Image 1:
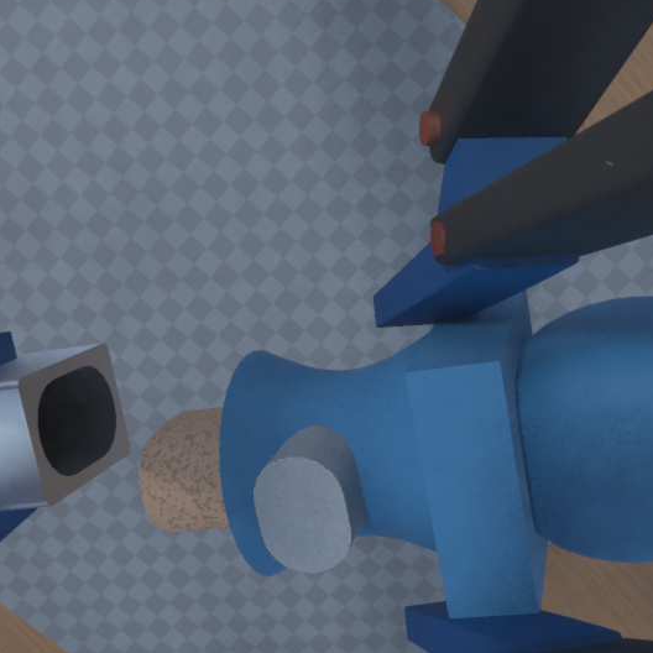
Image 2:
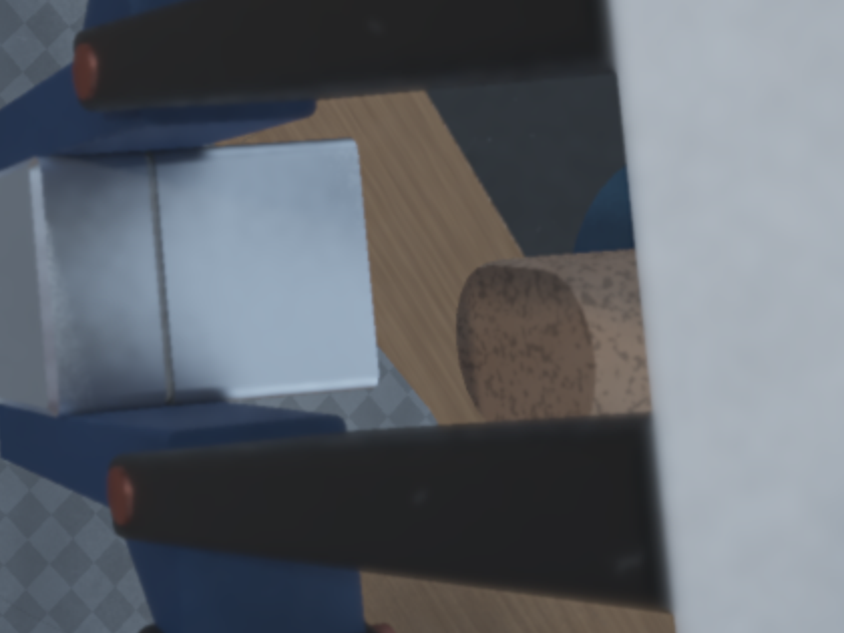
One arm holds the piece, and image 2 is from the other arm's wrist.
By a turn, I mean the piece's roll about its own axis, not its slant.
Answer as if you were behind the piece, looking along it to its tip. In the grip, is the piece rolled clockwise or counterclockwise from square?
counterclockwise
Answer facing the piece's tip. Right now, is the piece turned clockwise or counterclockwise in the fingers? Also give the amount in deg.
clockwise, 20°
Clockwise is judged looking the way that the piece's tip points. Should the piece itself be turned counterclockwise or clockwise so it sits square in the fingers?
clockwise
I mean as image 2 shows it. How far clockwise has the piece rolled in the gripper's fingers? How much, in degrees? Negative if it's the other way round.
+20
